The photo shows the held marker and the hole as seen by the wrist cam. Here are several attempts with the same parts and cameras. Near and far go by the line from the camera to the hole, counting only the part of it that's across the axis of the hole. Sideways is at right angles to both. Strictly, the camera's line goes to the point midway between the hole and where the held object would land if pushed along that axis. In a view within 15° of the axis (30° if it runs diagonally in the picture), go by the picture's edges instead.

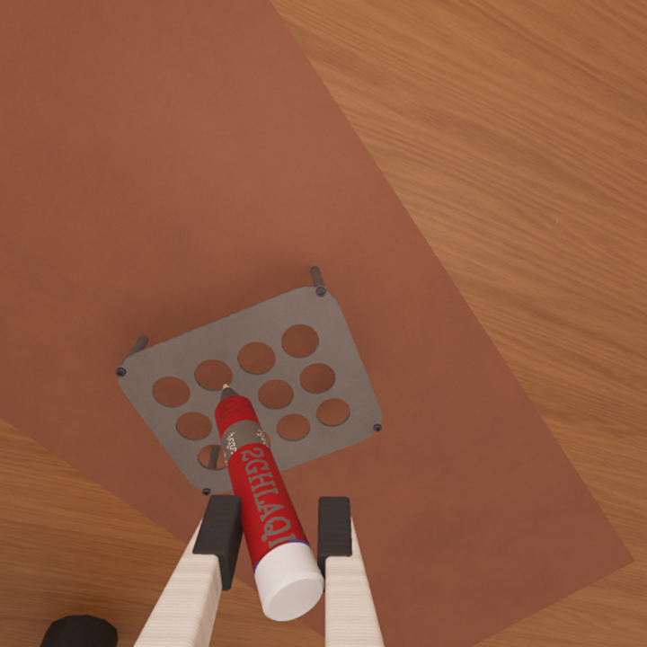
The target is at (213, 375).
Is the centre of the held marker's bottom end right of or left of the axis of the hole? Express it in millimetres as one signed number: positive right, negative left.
6.5
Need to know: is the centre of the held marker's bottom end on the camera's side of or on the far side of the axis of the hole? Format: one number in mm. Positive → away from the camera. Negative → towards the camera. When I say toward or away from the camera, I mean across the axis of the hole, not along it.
1.3

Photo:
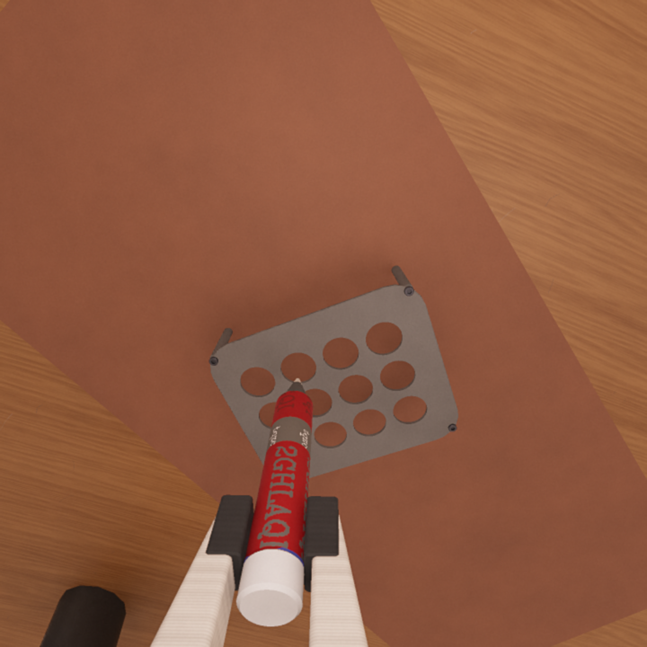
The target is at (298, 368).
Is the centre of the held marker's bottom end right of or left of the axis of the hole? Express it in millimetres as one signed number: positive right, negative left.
0.2
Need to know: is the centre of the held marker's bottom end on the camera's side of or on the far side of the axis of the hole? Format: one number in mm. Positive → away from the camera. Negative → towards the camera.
2.4

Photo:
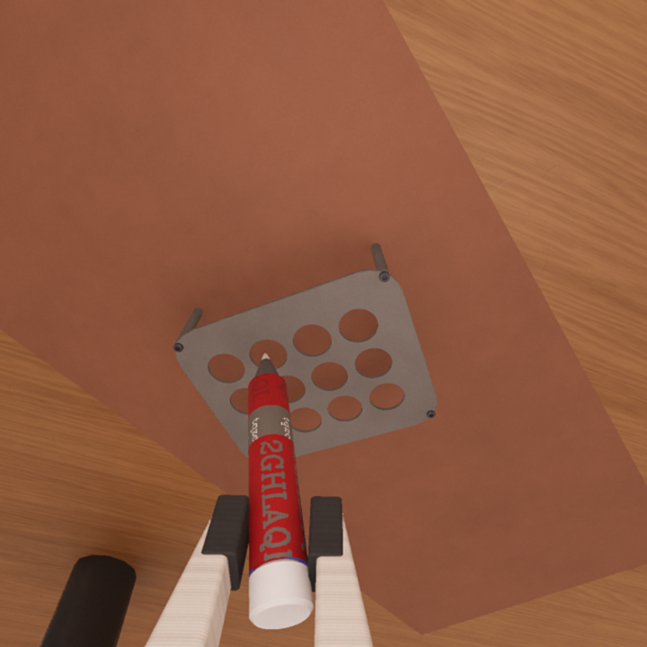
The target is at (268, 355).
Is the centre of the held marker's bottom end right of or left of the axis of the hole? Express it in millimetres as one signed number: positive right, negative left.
-1.4
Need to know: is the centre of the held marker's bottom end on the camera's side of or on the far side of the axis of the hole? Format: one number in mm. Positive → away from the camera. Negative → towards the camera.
-1.3

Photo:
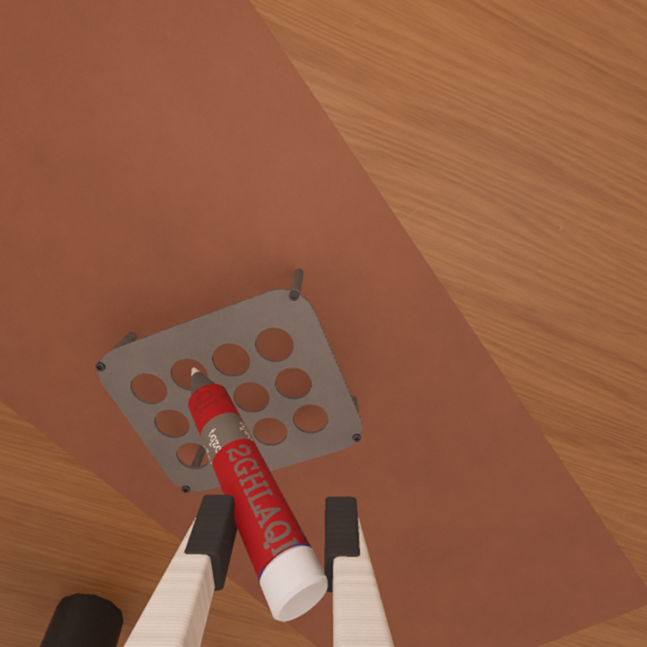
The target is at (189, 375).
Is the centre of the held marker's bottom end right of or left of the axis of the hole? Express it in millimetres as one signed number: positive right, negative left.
0.3
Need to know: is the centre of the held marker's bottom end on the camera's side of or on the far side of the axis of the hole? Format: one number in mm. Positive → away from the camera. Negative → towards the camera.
-11.3

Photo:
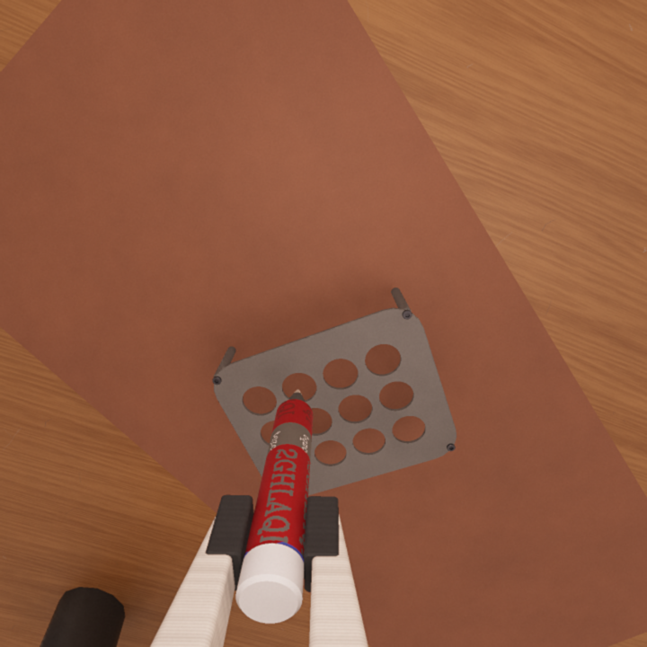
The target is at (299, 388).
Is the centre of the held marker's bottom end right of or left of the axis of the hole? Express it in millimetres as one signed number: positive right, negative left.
-0.5
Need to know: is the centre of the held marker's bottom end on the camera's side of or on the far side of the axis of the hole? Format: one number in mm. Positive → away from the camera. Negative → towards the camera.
-2.7

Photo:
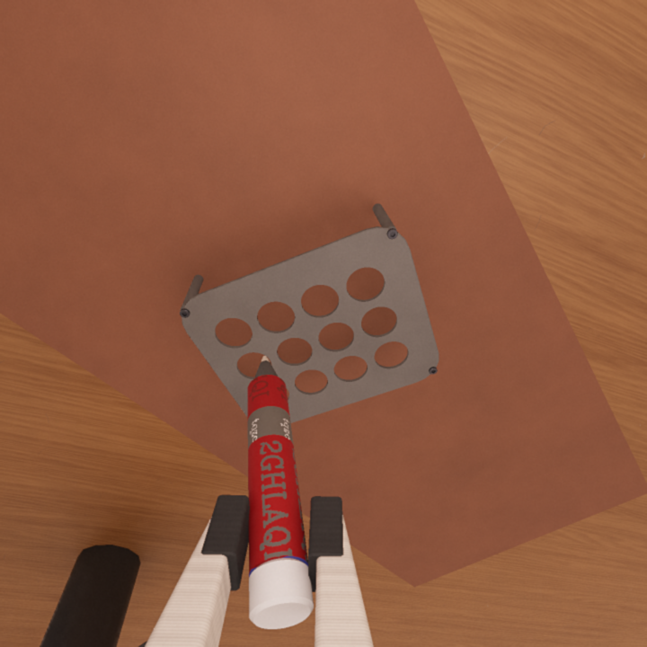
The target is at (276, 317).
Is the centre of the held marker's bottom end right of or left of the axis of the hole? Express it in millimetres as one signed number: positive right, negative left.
-4.1
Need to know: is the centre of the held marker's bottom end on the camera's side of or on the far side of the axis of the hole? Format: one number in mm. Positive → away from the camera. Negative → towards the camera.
14.6

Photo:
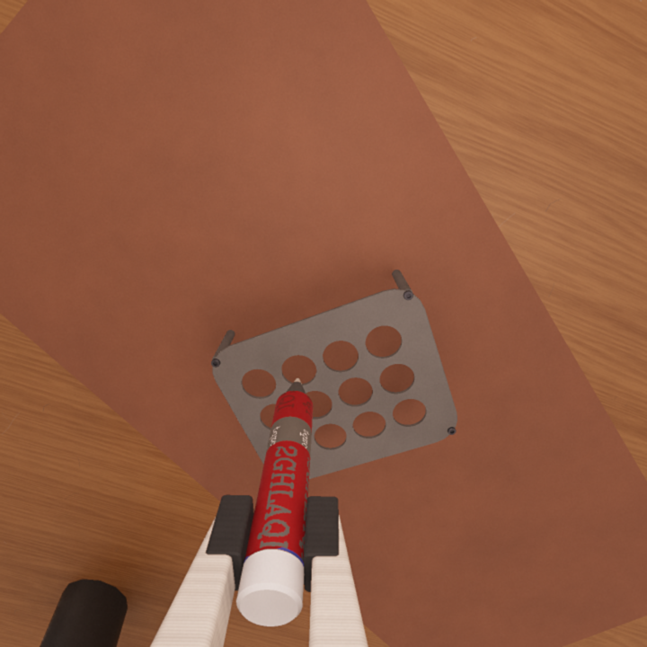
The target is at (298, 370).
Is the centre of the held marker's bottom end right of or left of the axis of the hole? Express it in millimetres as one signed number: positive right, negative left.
0.0
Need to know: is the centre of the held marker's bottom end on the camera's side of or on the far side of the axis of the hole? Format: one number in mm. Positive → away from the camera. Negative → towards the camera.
0.0

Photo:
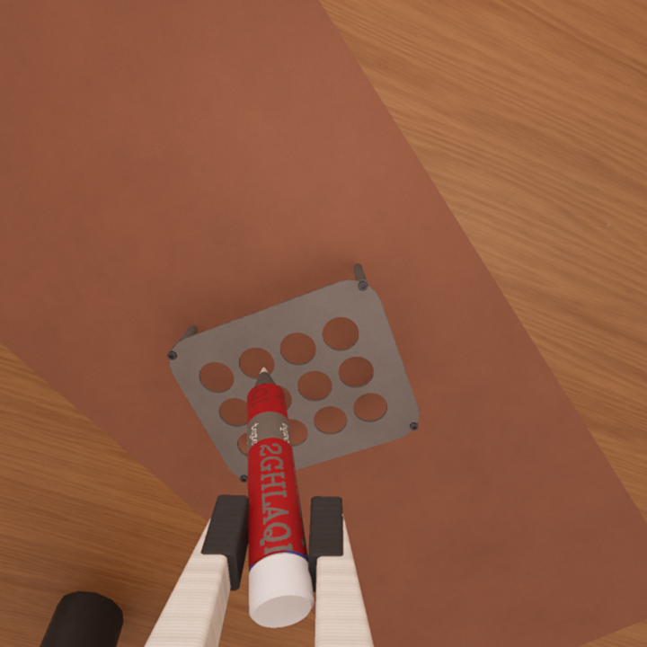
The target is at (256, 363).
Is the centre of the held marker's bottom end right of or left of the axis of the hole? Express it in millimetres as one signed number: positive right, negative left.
4.1
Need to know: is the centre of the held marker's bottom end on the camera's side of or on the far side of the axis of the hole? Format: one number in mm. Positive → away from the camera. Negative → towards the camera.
-3.6
